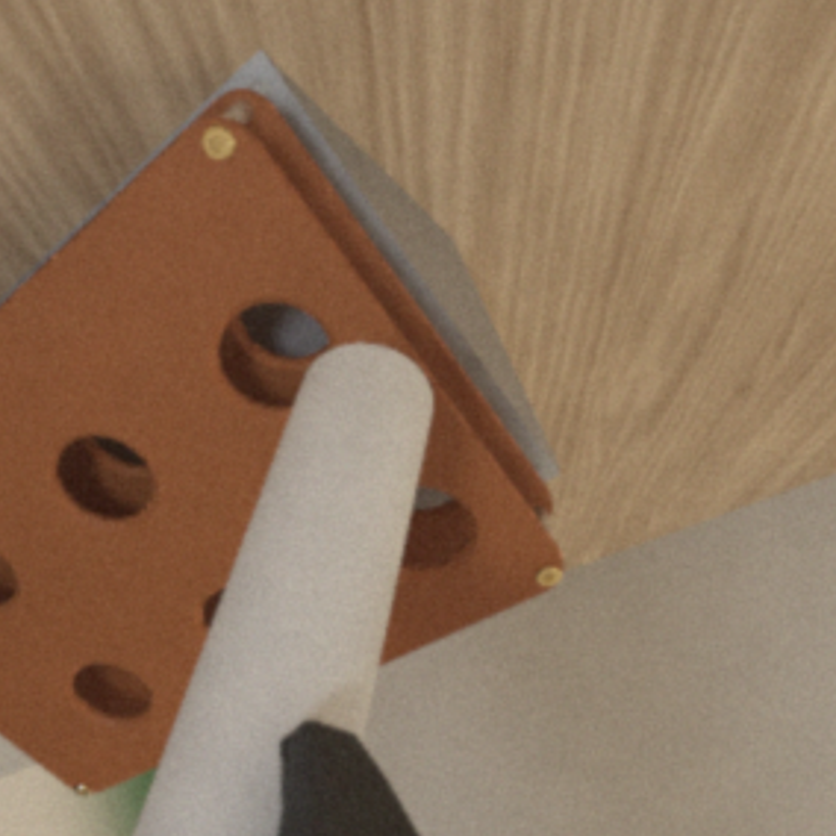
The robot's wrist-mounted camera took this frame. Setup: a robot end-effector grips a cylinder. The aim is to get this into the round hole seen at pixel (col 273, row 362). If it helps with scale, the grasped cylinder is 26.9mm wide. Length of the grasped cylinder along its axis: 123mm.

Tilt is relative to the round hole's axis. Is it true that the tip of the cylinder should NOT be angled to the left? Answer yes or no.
no

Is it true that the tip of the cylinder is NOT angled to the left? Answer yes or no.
yes

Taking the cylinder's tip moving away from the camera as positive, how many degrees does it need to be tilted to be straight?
10°

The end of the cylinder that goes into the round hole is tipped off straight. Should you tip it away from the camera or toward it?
away

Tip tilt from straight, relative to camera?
10° toward the camera.

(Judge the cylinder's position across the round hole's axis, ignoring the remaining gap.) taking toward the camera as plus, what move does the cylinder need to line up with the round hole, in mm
-11.2 mm

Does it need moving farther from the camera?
Yes.

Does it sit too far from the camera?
No.

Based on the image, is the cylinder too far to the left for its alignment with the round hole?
No
